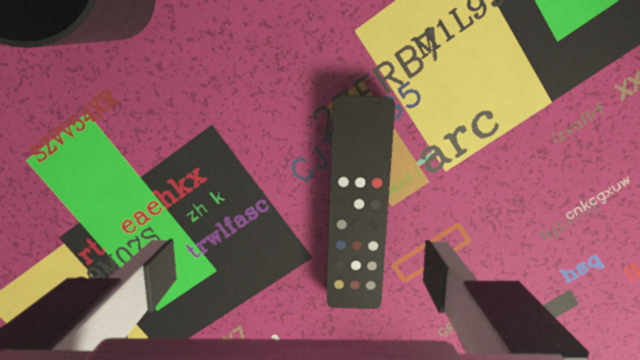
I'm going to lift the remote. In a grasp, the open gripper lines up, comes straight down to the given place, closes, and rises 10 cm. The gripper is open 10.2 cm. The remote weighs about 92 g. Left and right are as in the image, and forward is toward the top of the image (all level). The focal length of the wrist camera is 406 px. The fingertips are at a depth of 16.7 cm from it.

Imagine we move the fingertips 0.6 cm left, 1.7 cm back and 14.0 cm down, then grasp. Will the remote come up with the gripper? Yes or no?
No

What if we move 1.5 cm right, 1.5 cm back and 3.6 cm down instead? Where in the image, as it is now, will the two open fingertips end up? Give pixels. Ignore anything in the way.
(232, 256) and (434, 257)

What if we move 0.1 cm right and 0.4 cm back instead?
(179, 268) and (425, 270)

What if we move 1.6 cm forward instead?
(172, 221) and (425, 222)

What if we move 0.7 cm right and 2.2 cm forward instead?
(188, 206) and (444, 208)

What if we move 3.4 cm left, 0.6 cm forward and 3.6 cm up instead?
(29, 288) and (345, 290)

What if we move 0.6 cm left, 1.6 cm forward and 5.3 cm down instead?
(197, 190) and (389, 190)
